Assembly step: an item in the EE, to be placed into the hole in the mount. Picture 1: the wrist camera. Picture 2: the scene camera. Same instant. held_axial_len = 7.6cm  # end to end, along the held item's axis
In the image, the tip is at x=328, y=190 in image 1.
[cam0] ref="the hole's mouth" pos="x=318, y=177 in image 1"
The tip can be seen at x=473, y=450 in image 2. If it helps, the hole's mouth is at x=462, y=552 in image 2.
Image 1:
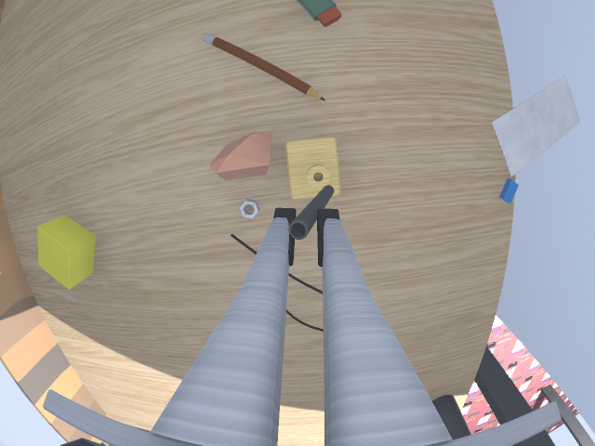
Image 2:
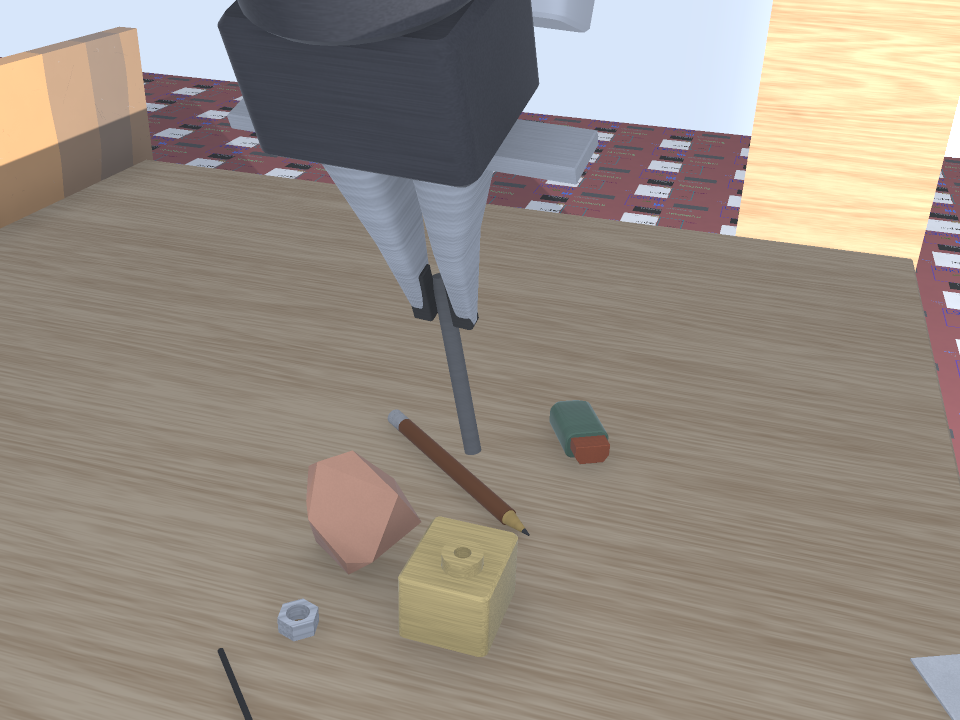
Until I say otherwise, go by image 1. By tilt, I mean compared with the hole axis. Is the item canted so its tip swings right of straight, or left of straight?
Right

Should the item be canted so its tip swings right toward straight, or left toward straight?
Left

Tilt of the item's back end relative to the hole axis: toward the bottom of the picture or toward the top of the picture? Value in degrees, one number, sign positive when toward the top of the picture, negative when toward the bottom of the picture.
0

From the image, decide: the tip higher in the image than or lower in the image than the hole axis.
lower

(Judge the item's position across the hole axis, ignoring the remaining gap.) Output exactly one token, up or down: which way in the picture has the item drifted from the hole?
down

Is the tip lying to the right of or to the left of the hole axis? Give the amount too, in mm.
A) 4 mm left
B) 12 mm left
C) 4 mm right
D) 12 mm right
C

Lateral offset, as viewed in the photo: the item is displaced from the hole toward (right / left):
Right
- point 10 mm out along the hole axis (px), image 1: x=318, y=178
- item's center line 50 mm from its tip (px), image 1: x=312, y=211
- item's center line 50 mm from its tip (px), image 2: x=451, y=337
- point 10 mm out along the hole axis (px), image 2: x=463, y=534
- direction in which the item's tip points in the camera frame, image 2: [0.16, 0.91, 0.39]
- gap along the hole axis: 54 mm
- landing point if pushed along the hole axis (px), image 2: x=469, y=556
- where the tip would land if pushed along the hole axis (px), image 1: x=323, y=178
